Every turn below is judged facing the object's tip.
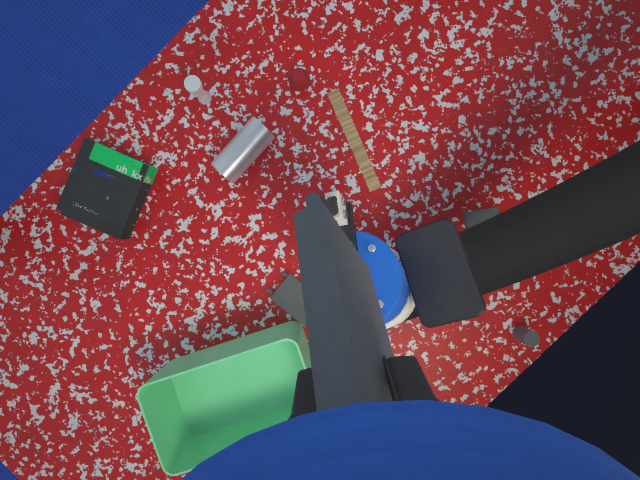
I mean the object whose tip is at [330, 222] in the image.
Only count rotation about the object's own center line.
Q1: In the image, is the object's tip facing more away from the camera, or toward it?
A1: away
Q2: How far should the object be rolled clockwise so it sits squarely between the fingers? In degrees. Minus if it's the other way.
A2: -19
